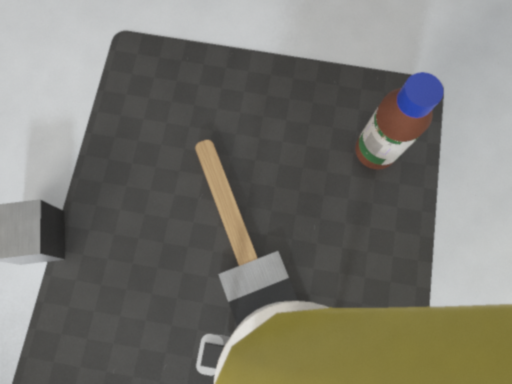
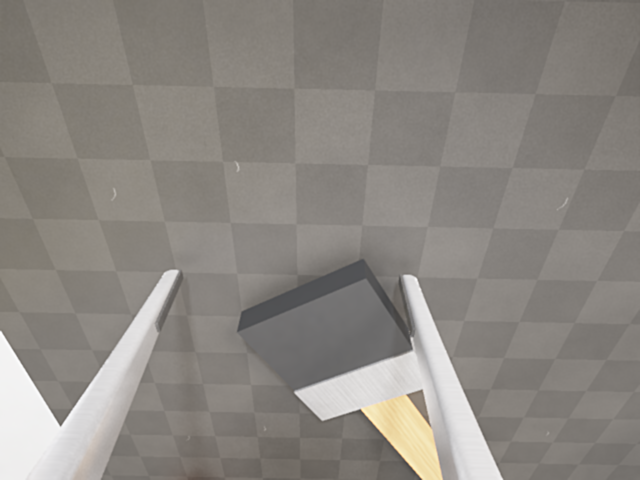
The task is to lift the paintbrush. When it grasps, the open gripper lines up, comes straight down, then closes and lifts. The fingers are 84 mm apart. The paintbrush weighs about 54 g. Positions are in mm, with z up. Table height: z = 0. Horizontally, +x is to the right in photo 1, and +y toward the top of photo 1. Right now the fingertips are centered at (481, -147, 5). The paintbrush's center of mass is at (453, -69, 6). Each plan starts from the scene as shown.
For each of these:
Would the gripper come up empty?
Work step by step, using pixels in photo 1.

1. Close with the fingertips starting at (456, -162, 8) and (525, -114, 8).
Open fingertips: (250, 367) and (327, 311)
Their height above the table: 8 mm
Way in: clear.
The fingers overlap it by 4 mm from their tips.
They meet a corner or a slope.
That's too steep for friction to hold.
Answer: Yes.

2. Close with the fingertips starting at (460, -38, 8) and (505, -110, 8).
Open fingertips: (255, 228) and (304, 306)
Their height above the table: 8 mm
Way in: clear.
The fingers overlap it by 5 mm from their tips.
They only catch its edge, so the first finger pushes it aside.
Answer: Yes.
